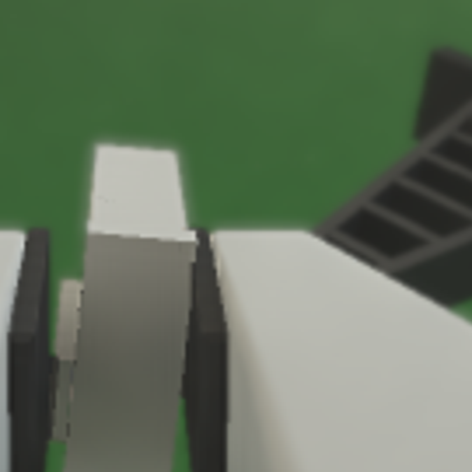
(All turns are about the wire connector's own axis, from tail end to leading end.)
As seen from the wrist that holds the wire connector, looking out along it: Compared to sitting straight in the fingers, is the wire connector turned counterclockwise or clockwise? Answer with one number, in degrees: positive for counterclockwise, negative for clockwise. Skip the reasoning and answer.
-6

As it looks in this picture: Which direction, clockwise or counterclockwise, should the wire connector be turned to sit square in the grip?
Counterclockwise

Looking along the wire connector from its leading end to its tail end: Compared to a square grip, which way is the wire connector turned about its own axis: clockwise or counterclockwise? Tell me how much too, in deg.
Counterclockwise, 6°
